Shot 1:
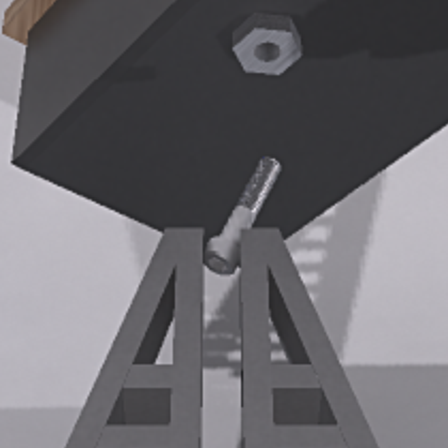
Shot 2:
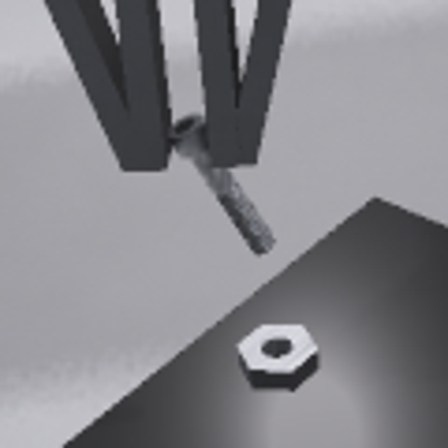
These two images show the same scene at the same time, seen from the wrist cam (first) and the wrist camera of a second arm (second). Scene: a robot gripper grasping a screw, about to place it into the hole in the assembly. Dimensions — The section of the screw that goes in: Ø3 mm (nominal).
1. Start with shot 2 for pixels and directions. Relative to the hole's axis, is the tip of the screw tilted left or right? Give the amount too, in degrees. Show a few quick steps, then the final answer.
Tip at [264, 246]
10 mm back along its center line: [220, 179]
If it were straight, that would be at [256, 172]
The difference has a component of 36.9 px left
At about 9.32 px/mm, that's 36.9 / 9.32 = 4.0 mm
Its rear end leans asin(4.0 / 10) = 24° that way, so its tip points right
Answer: Right, 24°
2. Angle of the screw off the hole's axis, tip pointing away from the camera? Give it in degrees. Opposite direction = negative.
-3
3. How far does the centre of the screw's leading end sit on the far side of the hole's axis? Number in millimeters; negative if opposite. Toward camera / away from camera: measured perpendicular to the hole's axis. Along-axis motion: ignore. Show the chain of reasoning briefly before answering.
Shot 2: tip at [264, 246], hole at [277, 347]
Shot 1: tip at [270, 164], hole at [267, 52]
Let g be the gap along the axis, d the offset away from shot 2's camera, and s the offset to the right in shot 2
s ≈ -0.2 mm
In shot 2 it looks 11.2 mm out along the axis: 0.77 g + 0.64 d = 11.2
In shot 1 it looks 14.7 mm out along the axis: 0.71 g - 0.7 d - 0.03 s = 14.7
Solving: g = 17.4 mm, d = -3.4 mm
Answer: -3.4
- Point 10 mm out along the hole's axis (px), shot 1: [269, 106]
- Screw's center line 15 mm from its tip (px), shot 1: [225, 249]
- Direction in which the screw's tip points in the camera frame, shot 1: [0.40, -0.74, 0.55]
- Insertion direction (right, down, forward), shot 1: [0.00, -0.81, 0.59]
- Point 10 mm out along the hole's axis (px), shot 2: [269, 280]
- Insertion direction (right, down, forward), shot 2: [0.06, 0.77, 0.64]
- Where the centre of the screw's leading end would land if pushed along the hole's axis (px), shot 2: [277, 365]
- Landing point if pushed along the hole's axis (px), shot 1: [268, 68]
